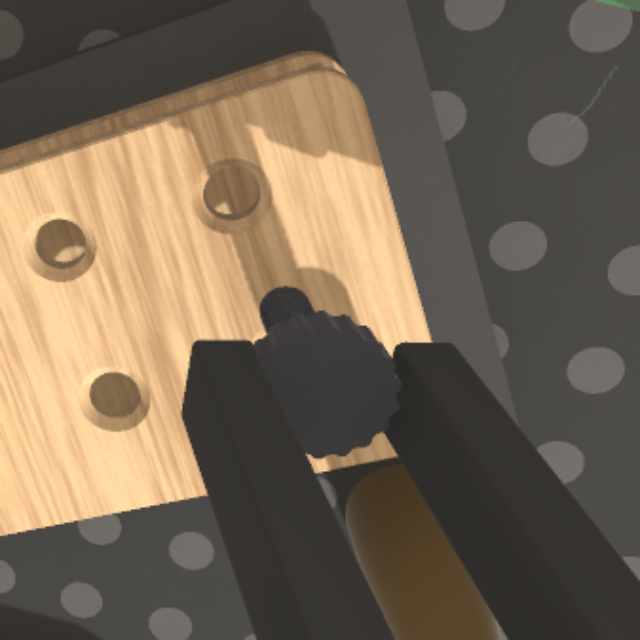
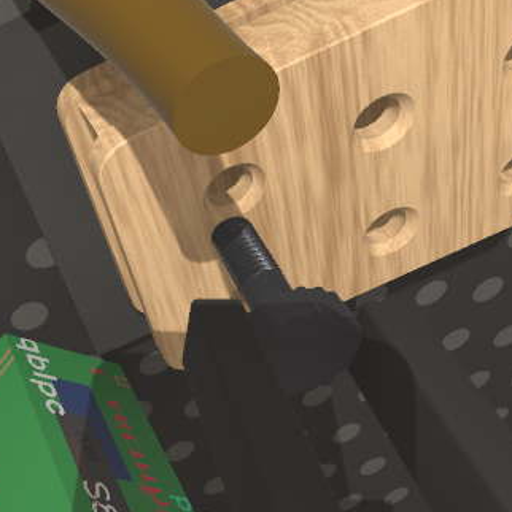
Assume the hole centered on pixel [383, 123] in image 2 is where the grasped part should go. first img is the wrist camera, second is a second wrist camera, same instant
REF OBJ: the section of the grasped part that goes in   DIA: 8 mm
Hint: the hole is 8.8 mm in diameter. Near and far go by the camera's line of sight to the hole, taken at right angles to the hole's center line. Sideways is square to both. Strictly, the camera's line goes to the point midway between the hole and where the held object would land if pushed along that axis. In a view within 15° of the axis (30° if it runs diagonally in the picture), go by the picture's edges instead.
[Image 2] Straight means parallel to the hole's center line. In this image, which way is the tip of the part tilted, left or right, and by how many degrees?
Right, 4 degrees

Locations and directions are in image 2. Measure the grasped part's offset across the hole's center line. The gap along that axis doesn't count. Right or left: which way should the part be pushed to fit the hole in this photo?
It should be pushed to the right.

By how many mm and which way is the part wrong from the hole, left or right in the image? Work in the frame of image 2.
32.1 mm left
